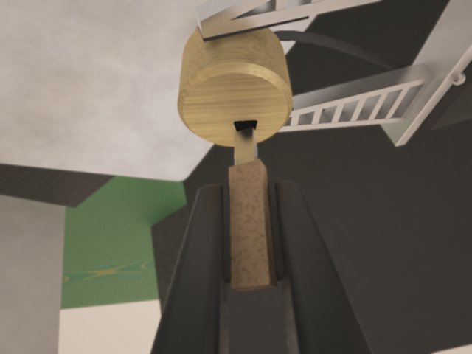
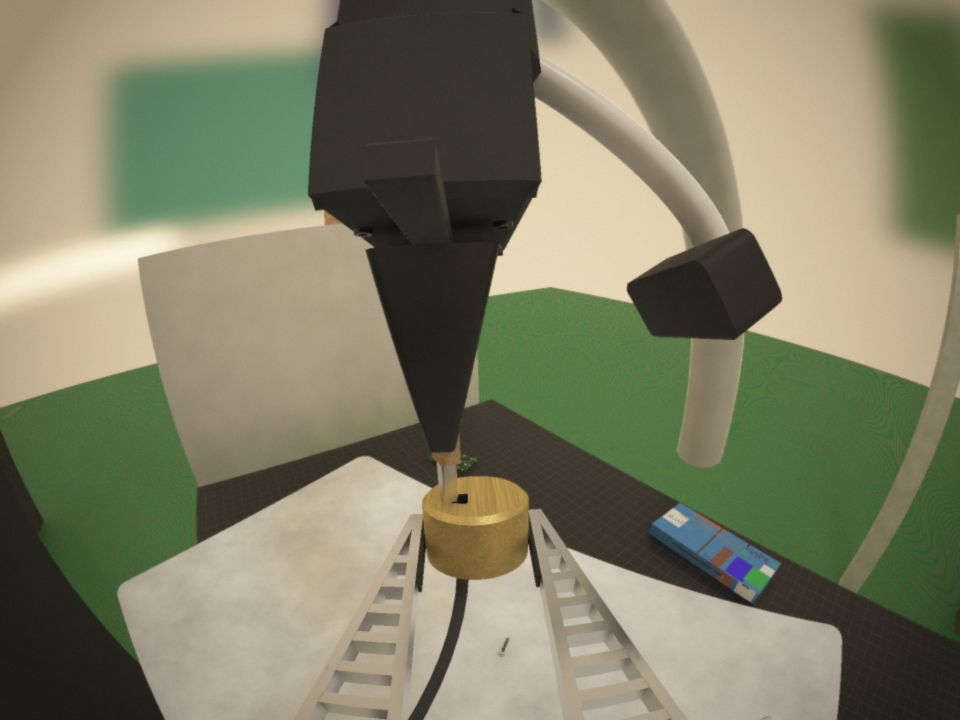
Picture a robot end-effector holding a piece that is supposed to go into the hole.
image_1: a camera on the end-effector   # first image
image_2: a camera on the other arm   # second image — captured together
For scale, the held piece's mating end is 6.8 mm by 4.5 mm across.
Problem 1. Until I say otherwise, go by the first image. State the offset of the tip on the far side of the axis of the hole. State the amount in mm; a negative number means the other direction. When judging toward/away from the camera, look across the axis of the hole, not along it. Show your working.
The first image: tip at [245, 133], hole at [245, 126]
The second image: tip at [448, 498], hole at [459, 498]
Let g be the gap along the axis, d the offset away from the first image's camera, and s the offset to the right in the first image
s ≈ -0.1 mm
In the first image it looks 2.3 mm out along the axis: 0.76 g + 0.65 d = 2.3
In the second image it looks -3.4 mm across the axis (right is positive): -1.0 d - 0.04 s = -3.4
Solving: g = 0.1 mm, d = 3.4 mm
Final answer: +3.4
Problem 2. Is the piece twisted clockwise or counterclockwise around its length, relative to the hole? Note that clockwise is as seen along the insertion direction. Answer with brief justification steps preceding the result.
Across its tip, its midline runs from [236, 136] to [255, 130]
Matched to the hole, that would run from [235, 133] to [255, 132]
So it's rolled about 22° counterclockwise
Final answer: counterclockwise
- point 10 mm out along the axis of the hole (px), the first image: [247, 152]
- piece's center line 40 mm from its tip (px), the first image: [253, 259]
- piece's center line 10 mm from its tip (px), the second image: [446, 469]
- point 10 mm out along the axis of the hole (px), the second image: [457, 469]
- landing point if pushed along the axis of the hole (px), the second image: [448, 499]
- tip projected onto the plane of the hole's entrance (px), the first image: [245, 133]
